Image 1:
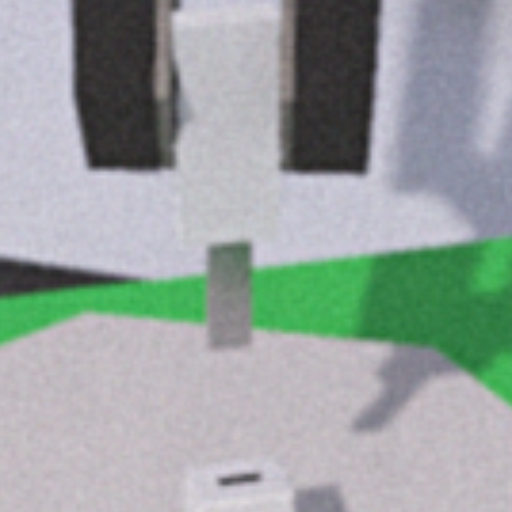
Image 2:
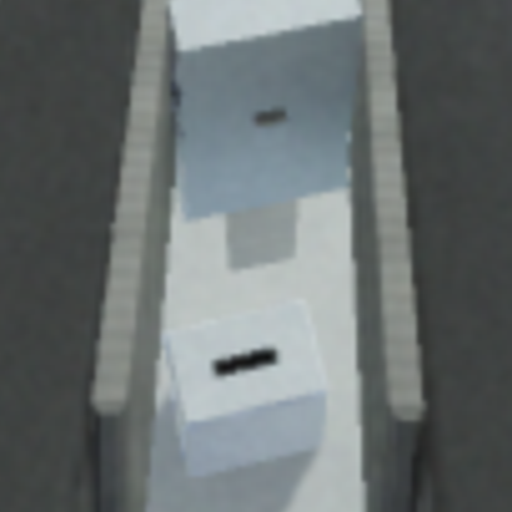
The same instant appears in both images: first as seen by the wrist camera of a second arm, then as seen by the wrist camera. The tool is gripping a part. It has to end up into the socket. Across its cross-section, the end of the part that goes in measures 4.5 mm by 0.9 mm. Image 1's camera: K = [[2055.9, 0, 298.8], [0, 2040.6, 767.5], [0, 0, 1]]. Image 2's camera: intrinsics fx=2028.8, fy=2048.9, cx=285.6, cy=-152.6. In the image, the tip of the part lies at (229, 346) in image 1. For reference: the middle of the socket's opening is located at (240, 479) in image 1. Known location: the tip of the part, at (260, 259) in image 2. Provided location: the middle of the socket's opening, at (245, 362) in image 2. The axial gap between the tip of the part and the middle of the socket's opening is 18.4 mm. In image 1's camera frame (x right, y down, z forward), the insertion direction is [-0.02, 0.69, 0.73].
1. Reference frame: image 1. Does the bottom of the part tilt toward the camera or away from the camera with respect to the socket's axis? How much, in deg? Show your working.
If it were straight, the part would be seen about 55° from end-on
It's seen about 54° from end-on
Its rear end leans 55 - 54 = 1° toward the camera, so its bottom points away from the camera
=> away, 1 deg

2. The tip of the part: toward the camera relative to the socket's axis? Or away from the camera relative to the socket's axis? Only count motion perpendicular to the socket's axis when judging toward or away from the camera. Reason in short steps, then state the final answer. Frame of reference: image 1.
Image 1: bottom at (229, 346), socket at (240, 479)
Image 2: bottom at (260, 259), socket at (245, 362)
Let g be the gap along the axis, d the offset away from image 1's camera, and s the offset to the right in image 1
s ≈ -1.1 mm
In image 1 it looks 13.6 mm out along the axis: 0.78 g + 0.62 d = 13.6
In image 2 it looks 6.4 mm out along the axis: 0.28 g - 0.96 d + 0.01 s = 6.4
Solving: g = 18.5 mm, d = -1.3 mm
=> toward

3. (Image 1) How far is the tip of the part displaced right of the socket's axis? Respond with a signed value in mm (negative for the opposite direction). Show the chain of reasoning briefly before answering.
Bottom at (229, 346), socket at (240, 479)
Gap along the axis ≈ 18.4 mm
Pushed straight in, it lands at (230, 486)
Its miss has a component of 9.8 px left
Scale that way ≈ 9.16 px/mm
Offset = 9.8 / 9.16 = 1.1 mm
=> -1.1

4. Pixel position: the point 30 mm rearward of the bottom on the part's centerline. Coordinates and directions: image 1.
(226, 77)

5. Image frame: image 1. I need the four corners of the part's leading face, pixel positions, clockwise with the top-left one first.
(207, 346), (250, 341), (252, 346), (209, 351)

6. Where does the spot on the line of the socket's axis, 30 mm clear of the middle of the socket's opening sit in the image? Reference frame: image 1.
(240, 241)

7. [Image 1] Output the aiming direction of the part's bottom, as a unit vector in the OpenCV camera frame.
[-0.02, 0.68, 0.73]

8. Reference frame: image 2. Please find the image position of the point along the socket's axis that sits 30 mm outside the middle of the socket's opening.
(242, 214)

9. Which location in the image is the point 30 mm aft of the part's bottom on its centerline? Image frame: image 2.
(264, 59)

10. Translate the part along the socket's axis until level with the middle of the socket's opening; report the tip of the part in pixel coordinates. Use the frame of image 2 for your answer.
(260, 344)
